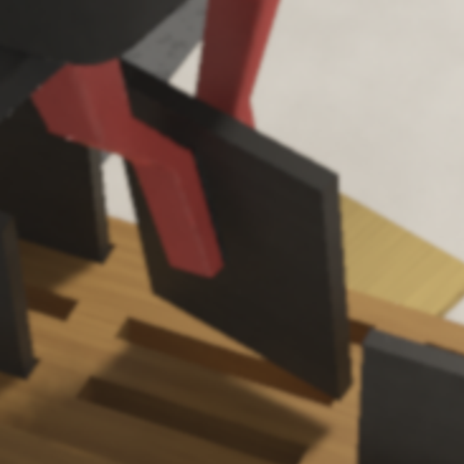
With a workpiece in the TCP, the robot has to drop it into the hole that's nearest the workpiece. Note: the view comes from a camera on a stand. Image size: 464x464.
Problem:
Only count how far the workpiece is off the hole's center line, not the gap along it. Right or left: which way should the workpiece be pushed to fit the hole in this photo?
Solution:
It should be pushed to the left.
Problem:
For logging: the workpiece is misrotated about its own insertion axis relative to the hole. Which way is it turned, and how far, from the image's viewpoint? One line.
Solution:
clockwise 13 degrees
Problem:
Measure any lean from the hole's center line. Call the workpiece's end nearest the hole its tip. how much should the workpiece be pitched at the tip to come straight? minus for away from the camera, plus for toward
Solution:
+10°
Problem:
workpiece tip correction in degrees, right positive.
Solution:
-4
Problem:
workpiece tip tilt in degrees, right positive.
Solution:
4
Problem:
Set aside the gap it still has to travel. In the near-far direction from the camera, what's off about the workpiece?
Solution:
It's too near the camera.
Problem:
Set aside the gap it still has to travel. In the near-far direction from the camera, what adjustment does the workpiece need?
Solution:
Move it farther from the camera.
